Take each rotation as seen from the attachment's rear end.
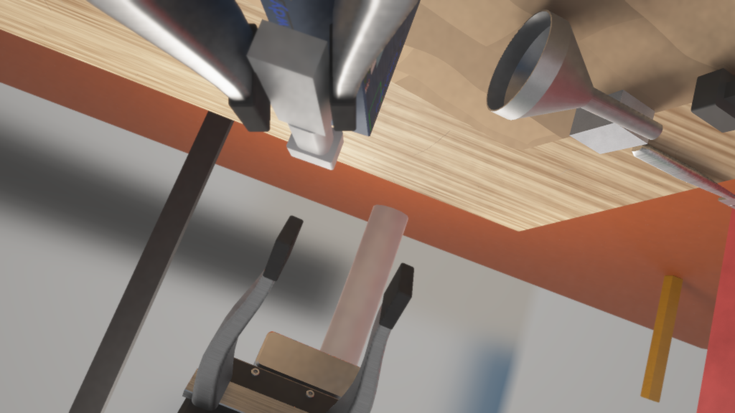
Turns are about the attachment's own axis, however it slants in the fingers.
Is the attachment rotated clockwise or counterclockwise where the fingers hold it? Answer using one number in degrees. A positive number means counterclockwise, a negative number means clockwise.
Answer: -20
